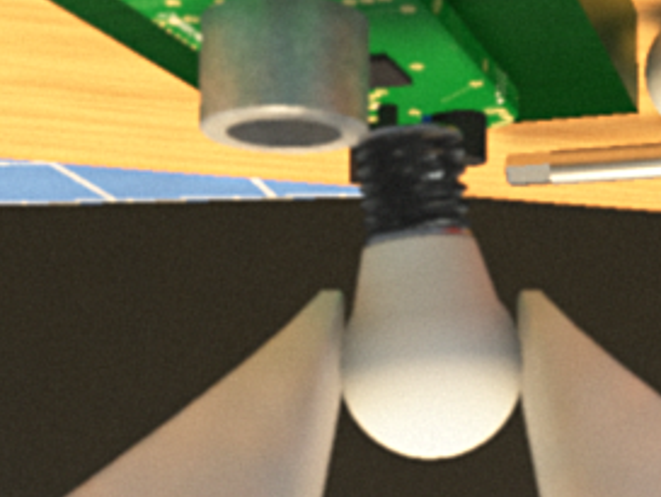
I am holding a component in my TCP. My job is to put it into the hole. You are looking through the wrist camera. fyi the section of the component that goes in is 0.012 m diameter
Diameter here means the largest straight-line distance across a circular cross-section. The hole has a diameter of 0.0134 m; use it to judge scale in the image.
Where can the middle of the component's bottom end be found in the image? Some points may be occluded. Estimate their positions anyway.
(408, 137)
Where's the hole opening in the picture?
(284, 133)
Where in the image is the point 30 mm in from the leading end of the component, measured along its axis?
(436, 414)
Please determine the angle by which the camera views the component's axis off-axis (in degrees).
75°
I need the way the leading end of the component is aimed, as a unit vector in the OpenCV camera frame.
[-0.10, -0.99, 0.12]
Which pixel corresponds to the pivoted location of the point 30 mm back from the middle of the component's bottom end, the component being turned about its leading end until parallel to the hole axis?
(407, 416)
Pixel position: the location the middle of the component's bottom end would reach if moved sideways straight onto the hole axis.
(284, 154)
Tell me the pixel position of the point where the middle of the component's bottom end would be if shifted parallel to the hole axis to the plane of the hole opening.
(408, 115)
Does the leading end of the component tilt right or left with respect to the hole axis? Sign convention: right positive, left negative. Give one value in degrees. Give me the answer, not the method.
-6
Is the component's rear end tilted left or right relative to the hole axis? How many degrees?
right, 6°
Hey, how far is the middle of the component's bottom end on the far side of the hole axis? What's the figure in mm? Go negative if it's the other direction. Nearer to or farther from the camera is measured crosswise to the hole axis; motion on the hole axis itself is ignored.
-8.7
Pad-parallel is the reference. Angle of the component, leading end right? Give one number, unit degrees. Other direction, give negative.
-6
